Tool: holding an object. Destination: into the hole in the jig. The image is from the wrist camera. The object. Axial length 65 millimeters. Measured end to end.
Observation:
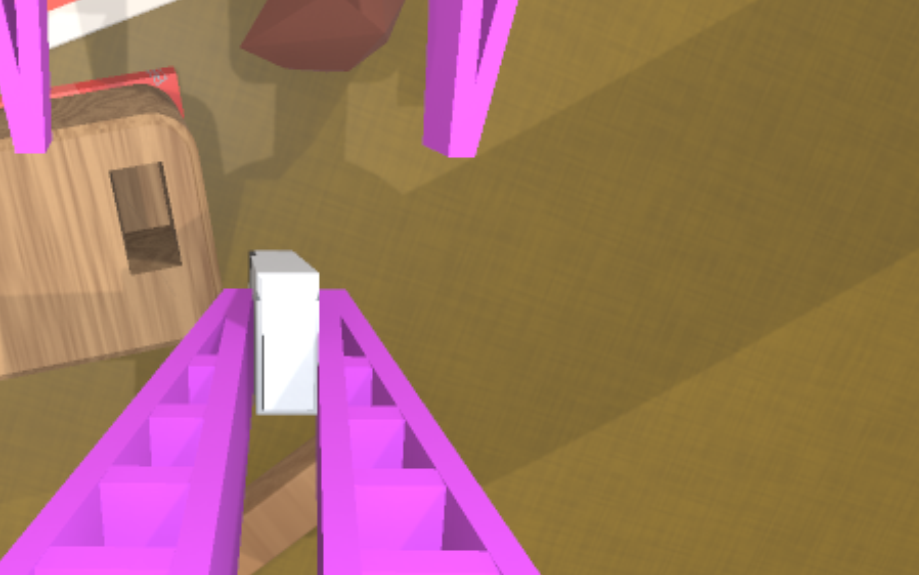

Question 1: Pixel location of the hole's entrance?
(146, 219)

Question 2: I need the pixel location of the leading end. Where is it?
(270, 298)

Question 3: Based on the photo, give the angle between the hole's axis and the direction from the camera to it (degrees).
15 deg

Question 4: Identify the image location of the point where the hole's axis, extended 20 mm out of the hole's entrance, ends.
(153, 250)

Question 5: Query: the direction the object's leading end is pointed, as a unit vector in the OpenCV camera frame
[-0.05, -0.13, 0.99]

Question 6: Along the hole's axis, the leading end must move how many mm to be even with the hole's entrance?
Can't tell exactly from nearly end-on: roughly 0 to 11 mm. A side view would settle it.

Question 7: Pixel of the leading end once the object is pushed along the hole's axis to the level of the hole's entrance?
(267, 292)

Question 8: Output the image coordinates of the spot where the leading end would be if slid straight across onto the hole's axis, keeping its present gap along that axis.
(147, 224)

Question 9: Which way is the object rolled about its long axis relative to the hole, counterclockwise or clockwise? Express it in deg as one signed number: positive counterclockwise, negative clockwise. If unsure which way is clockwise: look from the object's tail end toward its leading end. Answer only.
-10

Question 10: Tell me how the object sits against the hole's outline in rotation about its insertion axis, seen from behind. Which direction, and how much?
Clockwise, 10 degrees

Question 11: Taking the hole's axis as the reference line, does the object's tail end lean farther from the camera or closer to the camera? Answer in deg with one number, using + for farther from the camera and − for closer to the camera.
-15

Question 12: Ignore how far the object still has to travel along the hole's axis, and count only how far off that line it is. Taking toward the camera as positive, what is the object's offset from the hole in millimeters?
-21.3 mm

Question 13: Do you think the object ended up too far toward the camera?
No

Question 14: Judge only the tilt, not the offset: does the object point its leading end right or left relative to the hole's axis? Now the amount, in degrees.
right, 2 deg

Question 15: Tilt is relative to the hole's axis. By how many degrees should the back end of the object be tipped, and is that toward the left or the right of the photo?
2°, toward the right.

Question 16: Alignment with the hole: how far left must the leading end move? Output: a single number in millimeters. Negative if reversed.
15.9

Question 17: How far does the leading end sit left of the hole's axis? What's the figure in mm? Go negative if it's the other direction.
-15.9
